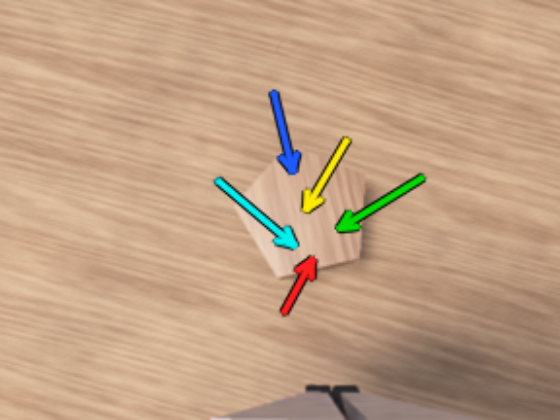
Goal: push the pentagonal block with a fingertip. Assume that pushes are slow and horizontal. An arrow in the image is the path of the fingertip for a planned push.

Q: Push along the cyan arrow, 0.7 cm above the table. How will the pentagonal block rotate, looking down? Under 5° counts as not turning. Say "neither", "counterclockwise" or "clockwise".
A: counterclockwise
